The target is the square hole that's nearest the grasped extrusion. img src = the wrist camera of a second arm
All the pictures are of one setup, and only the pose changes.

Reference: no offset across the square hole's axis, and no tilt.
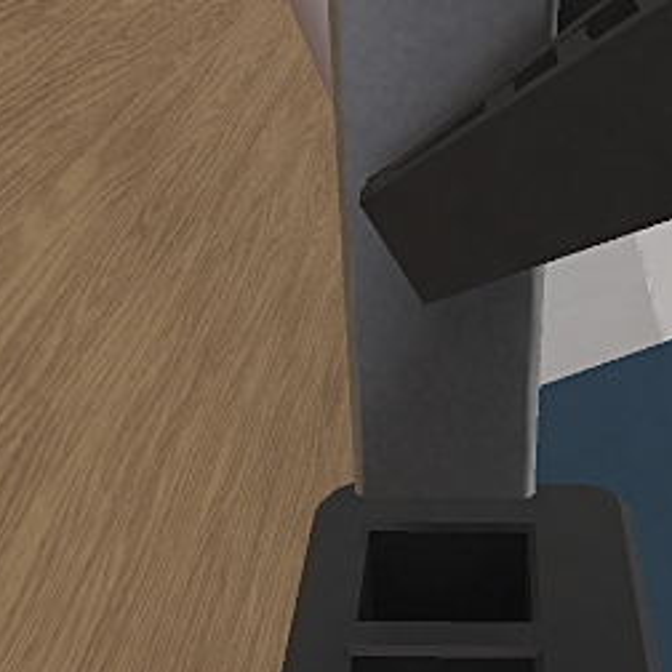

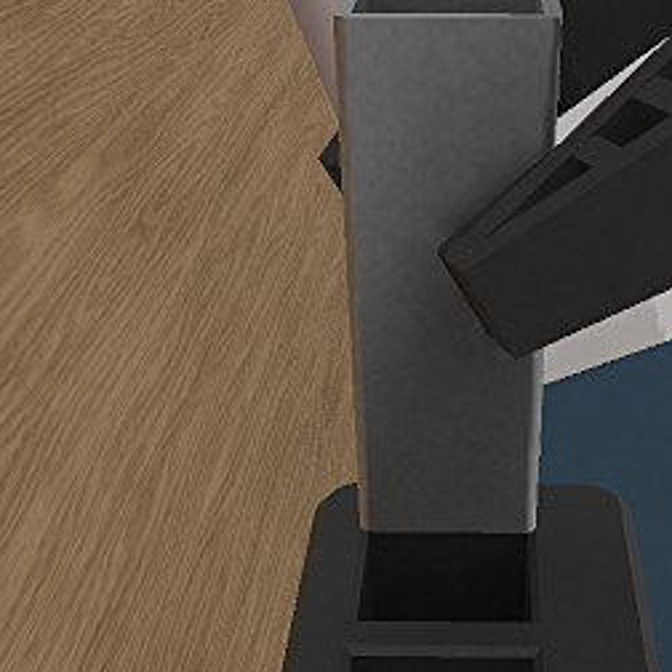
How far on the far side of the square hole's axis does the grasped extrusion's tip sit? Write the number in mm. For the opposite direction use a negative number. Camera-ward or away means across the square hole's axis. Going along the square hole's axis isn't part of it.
+0.2

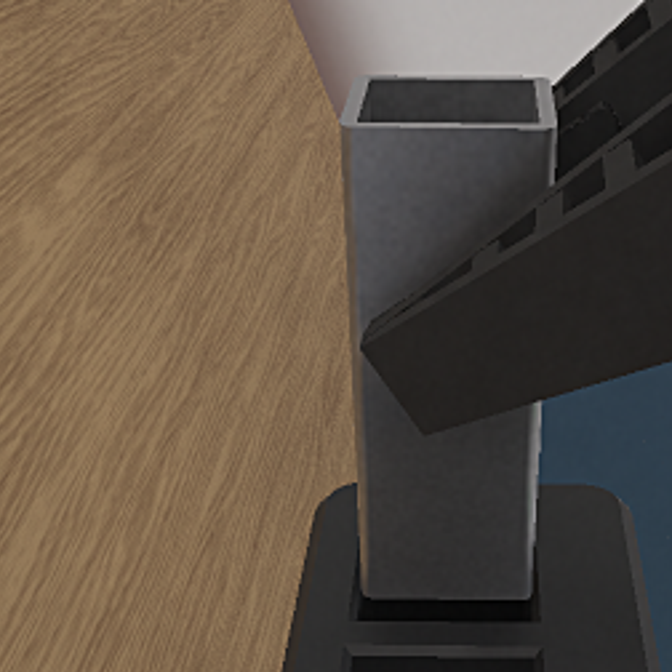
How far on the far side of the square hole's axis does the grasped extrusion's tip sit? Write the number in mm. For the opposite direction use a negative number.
-0.2
